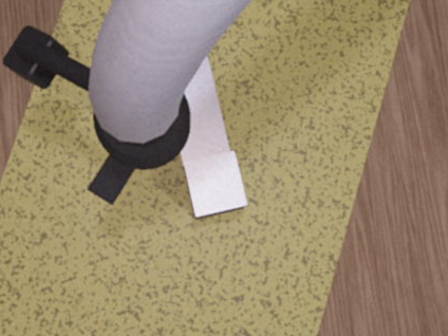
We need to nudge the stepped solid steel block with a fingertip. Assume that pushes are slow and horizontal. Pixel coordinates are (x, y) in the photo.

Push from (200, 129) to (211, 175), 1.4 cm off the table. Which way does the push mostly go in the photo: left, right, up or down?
down

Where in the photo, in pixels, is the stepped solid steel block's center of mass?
(207, 160)

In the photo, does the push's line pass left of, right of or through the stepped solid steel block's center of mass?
Through it

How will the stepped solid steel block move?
It slides along with almost no turn.
